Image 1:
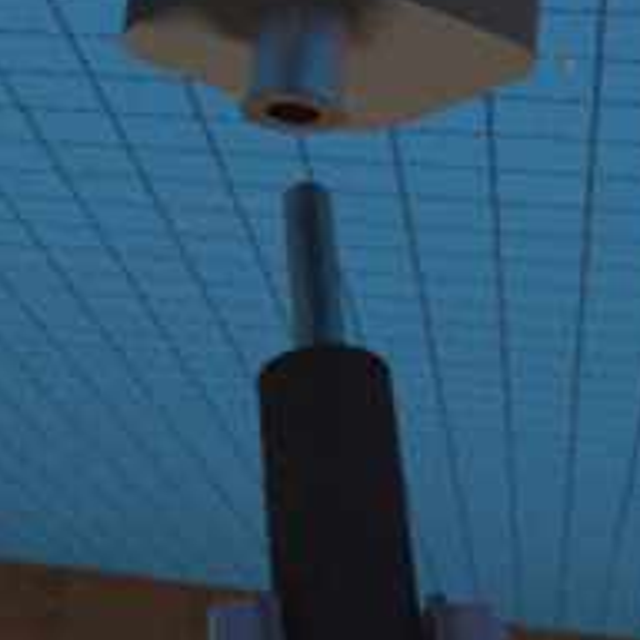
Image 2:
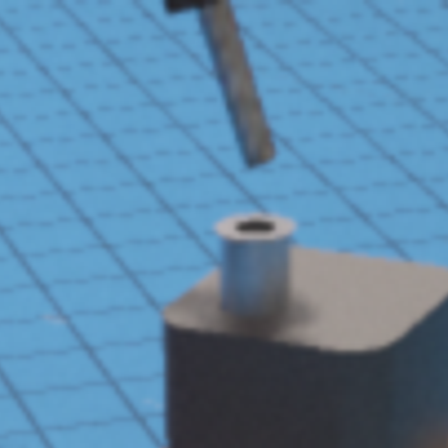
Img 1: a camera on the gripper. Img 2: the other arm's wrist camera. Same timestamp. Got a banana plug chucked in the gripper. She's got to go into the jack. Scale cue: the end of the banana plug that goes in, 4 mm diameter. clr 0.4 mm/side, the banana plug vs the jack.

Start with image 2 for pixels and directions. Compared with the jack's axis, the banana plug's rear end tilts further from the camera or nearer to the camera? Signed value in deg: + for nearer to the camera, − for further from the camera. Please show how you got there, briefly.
If it were straight, the banana plug would be seen about 73° from end-on
It's seen about 81° from end-on
Its rear end leans 81 - 73 = 8° further from the camera, so its tip points nearer to the camera
Answer: -8
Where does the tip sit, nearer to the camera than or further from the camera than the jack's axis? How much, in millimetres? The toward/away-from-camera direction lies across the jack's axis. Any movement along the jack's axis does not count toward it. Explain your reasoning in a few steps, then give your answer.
Image 2: tip at [261, 163], jack at [255, 227]
Image 1: tip at [306, 190], jack at [292, 112]
Let g be the gap along the axis, d the offset away from image 2's camera, and s the offset to the right in image 2
s ≈ 0.8 mm
In image 2 it looks 6.7 mm out along the axis: 0.95 g + 0.3 d = 6.7
In image 1 it looks 1.8 mm across the axis (right is positive): 0.99 d - 0.14 s = 1.8
Solving: g = 6.4 mm, d = 1.9 mm
Answer: Further, 1.9 mm
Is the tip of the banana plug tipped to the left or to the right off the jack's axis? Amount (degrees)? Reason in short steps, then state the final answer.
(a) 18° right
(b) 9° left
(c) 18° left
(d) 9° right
Tip at [261, 163]
10 mm back along its center line: [233, 72]
If it were straight, that would be at [261, 69]
The difference has a component of 27.9 px to the left
At about 9.05 px/mm, that's 27.9 / 9.05 = 3.1 mm
Its rear end leans asin(3.1 / 10) = 18° that way, so its tip points to the right
Answer: a
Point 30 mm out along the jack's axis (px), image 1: [251, 464]
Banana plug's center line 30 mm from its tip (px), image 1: [337, 520]
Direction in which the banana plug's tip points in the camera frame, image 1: [0.02, -0.77, 0.64]
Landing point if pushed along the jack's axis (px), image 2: [262, 221]
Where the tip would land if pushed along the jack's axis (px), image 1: [314, 120]
